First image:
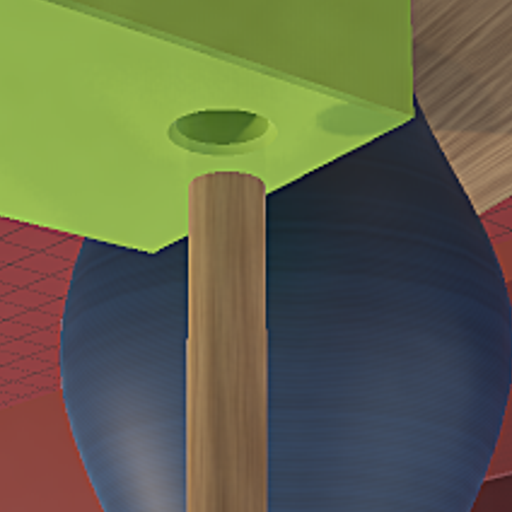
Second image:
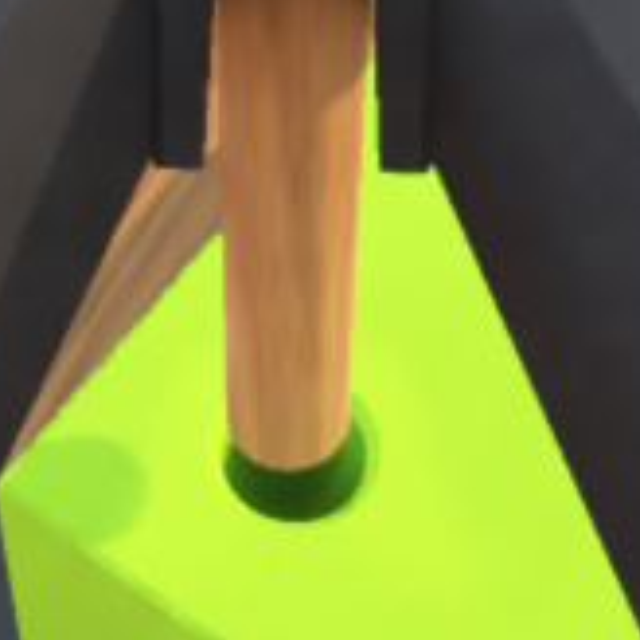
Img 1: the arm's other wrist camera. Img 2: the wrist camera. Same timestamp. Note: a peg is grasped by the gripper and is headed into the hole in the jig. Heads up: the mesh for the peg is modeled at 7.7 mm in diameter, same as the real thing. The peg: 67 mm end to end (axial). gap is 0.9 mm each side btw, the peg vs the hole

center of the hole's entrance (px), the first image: (222, 133)
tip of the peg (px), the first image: (227, 186)
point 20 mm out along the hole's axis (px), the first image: (222, 319)
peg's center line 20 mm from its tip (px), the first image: (227, 377)
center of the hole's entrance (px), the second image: (294, 448)
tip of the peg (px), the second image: (287, 413)
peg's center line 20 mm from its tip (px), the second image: (289, 249)
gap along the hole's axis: 6.1 mm
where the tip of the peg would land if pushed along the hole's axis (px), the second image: (287, 458)
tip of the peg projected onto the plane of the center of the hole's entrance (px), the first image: (227, 130)
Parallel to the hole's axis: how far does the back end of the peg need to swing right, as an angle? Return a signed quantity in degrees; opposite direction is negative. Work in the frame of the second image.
0
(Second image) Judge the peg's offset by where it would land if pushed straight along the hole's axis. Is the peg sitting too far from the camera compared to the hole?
No
